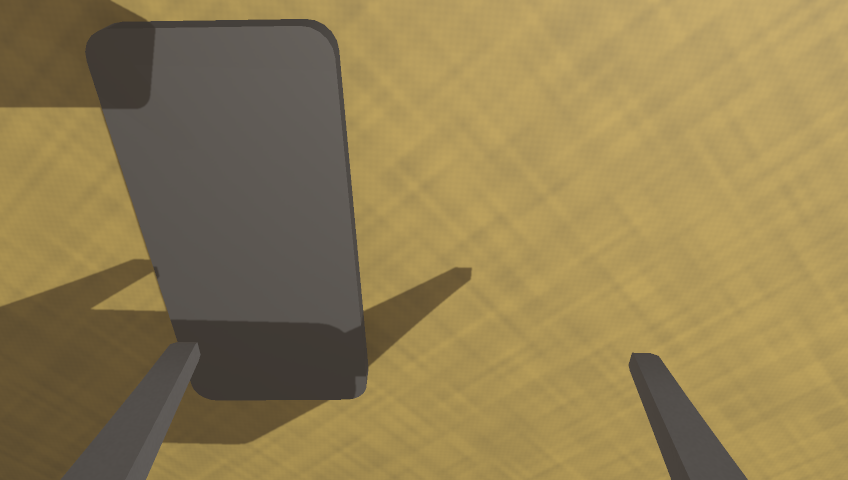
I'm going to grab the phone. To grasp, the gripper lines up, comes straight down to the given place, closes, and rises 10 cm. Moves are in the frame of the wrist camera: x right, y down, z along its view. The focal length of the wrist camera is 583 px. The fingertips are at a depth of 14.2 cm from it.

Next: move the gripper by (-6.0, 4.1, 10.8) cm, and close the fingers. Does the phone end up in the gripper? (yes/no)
no

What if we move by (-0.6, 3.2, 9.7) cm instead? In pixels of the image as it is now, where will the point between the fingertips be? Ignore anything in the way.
(403, 385)

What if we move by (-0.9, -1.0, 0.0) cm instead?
(378, 313)
